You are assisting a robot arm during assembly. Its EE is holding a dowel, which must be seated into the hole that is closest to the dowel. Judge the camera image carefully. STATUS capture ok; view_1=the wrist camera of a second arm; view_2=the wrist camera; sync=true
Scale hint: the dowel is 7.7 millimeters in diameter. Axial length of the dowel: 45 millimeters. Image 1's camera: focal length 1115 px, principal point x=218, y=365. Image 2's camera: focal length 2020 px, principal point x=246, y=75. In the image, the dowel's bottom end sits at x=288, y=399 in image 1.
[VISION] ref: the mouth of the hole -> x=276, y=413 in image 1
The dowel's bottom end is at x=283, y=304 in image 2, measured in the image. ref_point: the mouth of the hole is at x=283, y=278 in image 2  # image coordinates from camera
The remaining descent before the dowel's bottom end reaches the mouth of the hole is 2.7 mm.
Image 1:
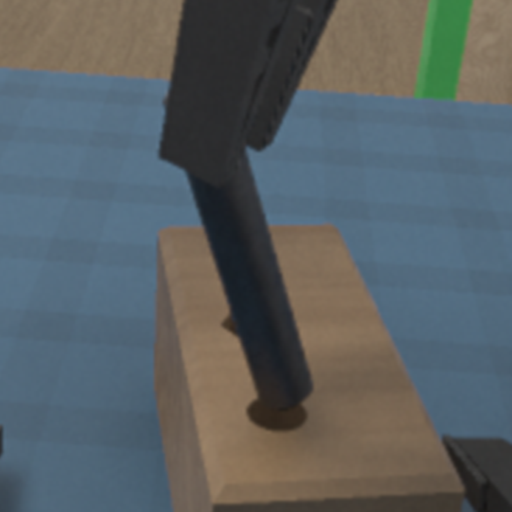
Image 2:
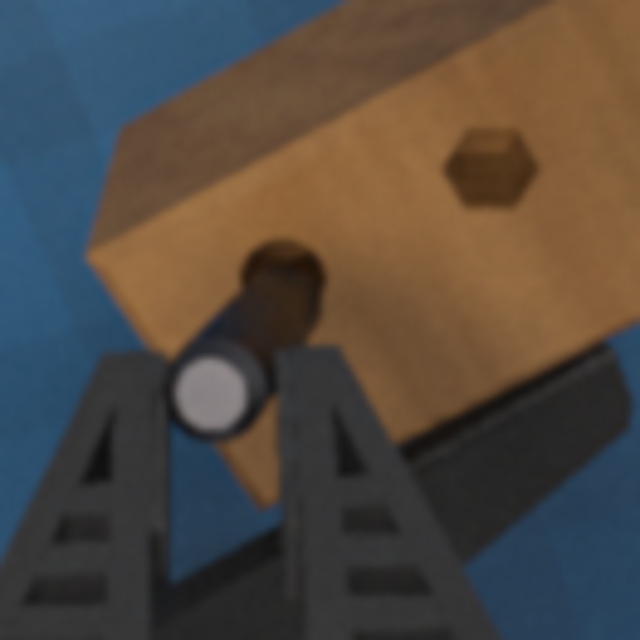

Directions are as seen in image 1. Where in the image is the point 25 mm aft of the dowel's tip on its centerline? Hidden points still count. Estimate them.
x=237, y=233
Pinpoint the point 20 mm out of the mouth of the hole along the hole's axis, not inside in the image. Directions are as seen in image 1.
x=290, y=283
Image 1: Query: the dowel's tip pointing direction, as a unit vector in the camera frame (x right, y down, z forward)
[0.28, 0.82, 0.51]
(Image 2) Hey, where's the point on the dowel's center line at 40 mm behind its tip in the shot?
x=220, y=382
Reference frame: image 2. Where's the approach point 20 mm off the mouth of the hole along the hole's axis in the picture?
x=276, y=383
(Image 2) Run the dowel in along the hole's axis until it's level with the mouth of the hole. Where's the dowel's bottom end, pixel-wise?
x=283, y=291
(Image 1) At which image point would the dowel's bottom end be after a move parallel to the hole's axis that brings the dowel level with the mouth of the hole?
x=286, y=415
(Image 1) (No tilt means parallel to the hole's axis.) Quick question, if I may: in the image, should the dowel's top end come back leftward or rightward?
It should come back 19° rightward.
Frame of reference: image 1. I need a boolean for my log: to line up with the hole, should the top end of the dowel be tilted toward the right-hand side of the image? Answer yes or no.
yes
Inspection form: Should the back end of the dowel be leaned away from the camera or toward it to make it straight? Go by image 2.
The back end should be leaned 18° away from the camera.
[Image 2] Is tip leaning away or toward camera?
away
